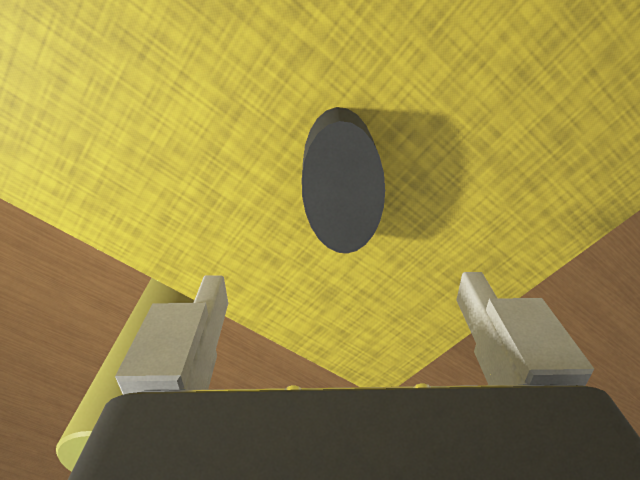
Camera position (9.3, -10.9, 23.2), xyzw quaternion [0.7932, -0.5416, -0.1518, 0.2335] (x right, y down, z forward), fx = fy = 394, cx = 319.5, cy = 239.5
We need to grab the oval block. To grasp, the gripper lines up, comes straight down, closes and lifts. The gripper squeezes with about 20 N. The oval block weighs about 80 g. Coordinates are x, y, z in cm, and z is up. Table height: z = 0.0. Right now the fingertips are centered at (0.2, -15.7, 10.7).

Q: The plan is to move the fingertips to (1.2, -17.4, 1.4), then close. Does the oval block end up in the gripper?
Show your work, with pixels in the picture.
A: Open fingertips: (287, 185) and (445, 183)
Their height above the table: 1.4 cm
Way in: clear.
The fingers overlap it by 1.6 cm from their tips.
Width at the pads: 4.6 cm
Once gripped, the pads press on it head-on.
Weight: about 80 g
Center of mass: (342, 183), 0.2 cm horizontally from the middle of where it's gripped
The pads can hold that.
Answer: Yes

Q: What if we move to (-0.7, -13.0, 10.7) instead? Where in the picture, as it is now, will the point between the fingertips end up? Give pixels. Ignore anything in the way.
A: (274, 284)

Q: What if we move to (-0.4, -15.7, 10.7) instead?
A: (337, 297)

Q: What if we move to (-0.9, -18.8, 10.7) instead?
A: (399, 325)

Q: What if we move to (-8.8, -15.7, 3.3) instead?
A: (283, 315)
